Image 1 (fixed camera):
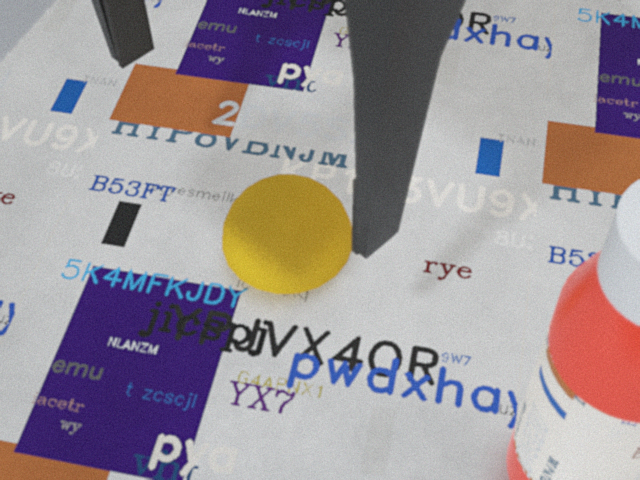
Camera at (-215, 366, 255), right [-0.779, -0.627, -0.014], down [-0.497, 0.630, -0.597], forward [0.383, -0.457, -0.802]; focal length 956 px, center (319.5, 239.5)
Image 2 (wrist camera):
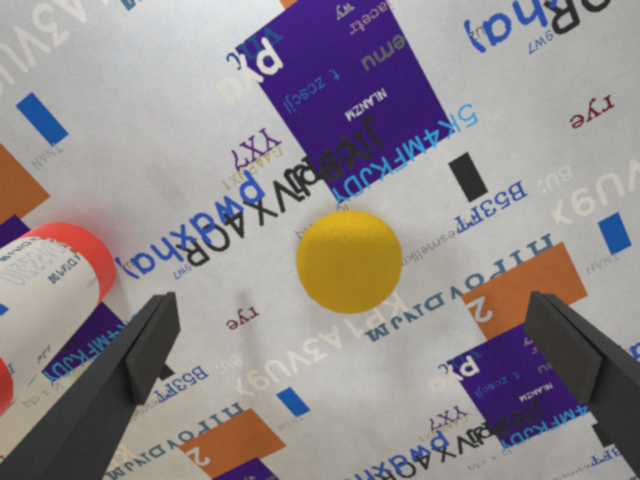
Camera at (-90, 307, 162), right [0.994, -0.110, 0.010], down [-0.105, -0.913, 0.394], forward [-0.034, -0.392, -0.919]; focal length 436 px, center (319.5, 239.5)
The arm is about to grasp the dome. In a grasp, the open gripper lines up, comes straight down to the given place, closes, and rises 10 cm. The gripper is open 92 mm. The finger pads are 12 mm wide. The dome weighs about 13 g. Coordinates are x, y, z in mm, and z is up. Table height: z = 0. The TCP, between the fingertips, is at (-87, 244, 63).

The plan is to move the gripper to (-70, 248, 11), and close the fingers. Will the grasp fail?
Yes

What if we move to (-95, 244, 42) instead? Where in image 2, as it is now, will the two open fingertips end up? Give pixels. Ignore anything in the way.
(173, 275) and (470, 274)

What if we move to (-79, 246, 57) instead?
(212, 289) and (547, 289)

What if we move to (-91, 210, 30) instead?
(215, 340) and (467, 339)
